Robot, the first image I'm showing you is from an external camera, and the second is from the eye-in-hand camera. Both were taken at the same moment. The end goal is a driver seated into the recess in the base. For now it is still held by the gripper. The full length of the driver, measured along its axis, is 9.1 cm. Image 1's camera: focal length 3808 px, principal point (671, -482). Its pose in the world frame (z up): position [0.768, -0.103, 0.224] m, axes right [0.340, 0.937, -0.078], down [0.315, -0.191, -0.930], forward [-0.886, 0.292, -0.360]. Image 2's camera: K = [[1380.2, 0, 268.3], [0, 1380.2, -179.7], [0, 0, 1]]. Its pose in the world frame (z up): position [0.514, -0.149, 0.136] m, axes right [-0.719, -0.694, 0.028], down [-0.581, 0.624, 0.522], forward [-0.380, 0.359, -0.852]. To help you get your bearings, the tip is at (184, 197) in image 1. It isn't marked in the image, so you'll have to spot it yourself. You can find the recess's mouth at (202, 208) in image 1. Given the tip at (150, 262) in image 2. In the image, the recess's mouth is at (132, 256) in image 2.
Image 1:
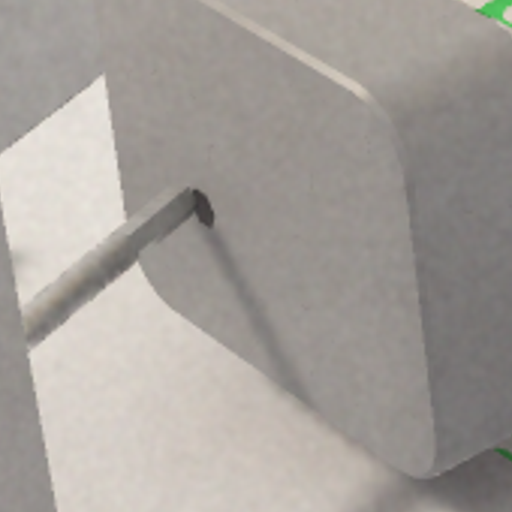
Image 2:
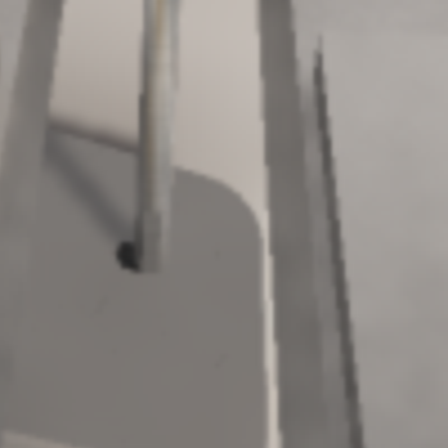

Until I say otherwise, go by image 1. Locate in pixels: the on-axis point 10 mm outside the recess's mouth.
(118, 248)
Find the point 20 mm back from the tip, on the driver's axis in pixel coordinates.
(59, 301)
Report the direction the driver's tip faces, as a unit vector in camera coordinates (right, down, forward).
[0.50, -0.36, 0.79]
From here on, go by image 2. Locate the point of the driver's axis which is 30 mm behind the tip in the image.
(159, 62)
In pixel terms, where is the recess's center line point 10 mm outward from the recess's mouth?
(164, 200)
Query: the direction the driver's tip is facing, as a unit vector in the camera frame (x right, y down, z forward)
[-0.07, 0.86, 0.51]
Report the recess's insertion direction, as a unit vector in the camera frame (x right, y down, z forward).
[-0.41, 0.78, 0.47]
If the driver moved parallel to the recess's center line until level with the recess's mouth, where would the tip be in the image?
(148, 266)
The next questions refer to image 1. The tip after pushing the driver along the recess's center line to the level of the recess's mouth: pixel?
(190, 194)
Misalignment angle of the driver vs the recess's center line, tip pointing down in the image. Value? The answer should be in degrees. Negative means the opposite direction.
-12
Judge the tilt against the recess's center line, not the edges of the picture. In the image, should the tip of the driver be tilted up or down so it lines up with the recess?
down
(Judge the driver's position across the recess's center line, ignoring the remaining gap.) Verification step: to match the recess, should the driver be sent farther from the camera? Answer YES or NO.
NO
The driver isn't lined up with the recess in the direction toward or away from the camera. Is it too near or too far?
Too far
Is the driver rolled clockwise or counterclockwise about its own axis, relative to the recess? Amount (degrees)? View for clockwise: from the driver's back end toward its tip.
Unclear from this view: somewhere between 29° clockwise and 8° counterclockwise. A closer look or another angle would help.
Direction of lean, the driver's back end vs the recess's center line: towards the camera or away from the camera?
Towards
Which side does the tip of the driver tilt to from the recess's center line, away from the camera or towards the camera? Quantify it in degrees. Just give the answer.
Away, 16°
